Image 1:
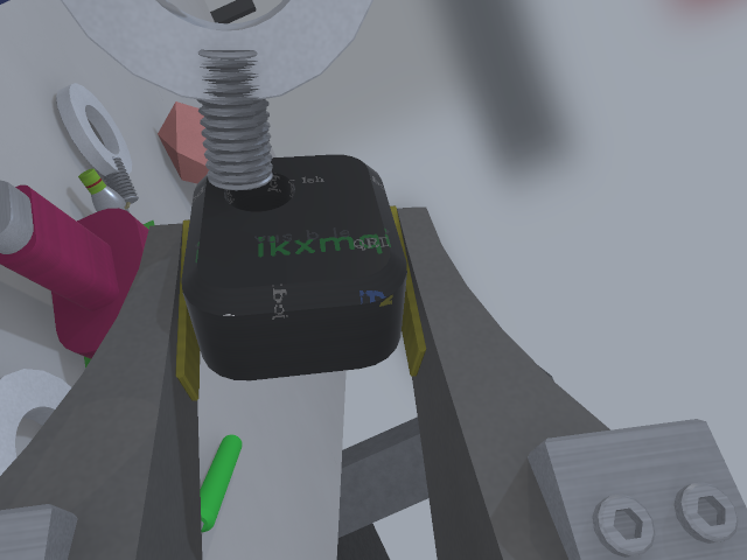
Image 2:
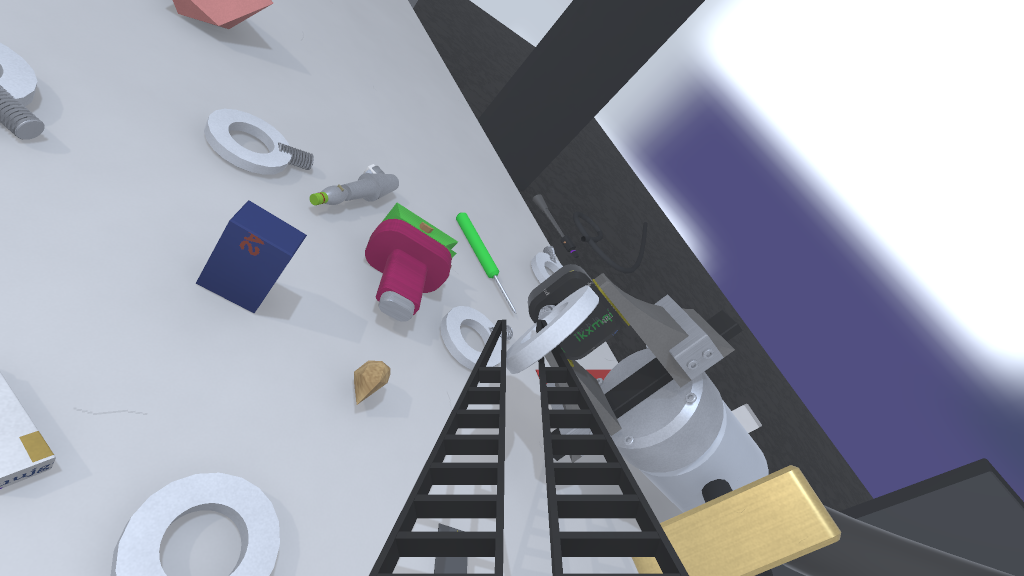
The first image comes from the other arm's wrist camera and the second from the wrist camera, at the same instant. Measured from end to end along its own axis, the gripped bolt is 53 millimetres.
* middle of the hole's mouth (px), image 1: (259, 190)
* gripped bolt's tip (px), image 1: (240, 178)
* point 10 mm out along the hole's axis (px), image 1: (251, 130)
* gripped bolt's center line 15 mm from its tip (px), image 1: (231, 76)
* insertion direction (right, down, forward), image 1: [-0.03, 0.72, 0.69]
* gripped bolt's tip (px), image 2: (550, 315)
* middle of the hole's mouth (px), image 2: (558, 315)
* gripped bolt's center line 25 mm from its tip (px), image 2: (549, 325)
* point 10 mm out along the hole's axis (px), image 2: (560, 322)
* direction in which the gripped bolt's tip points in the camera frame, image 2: [0.09, -0.09, 0.99]
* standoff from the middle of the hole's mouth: 1.0 mm
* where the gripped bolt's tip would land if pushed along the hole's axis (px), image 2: (550, 315)
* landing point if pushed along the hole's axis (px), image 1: (241, 184)
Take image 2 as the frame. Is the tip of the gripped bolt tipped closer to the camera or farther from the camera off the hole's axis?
farther
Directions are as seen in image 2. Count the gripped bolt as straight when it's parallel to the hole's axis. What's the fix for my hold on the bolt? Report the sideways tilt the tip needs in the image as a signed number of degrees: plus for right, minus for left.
-2°
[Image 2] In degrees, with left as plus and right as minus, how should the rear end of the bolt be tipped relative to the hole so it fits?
-2°
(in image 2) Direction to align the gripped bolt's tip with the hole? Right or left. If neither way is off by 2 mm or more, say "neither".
right
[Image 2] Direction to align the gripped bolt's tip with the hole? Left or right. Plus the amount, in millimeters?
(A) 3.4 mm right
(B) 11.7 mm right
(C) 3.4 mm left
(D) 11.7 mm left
A
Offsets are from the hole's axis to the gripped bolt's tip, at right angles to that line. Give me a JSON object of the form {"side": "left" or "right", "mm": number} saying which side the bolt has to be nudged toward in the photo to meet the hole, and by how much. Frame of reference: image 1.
{"side": "right", "mm": 2.5}
